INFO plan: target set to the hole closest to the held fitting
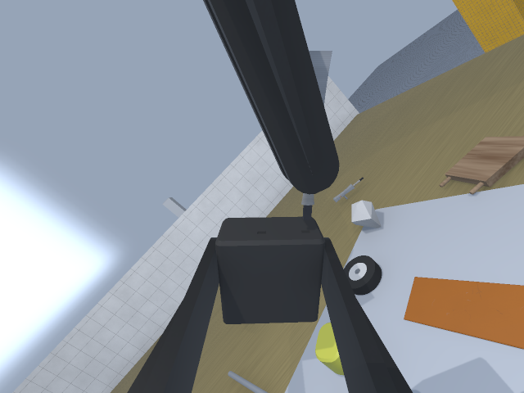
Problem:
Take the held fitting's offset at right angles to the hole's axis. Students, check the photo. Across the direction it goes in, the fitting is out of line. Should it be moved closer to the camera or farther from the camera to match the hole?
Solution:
Farther
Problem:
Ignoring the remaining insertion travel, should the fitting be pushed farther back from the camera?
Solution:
Yes.
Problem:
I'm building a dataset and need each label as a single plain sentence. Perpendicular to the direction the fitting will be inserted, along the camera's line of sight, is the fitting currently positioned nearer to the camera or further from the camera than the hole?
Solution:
It is positioned nearer to the camera.
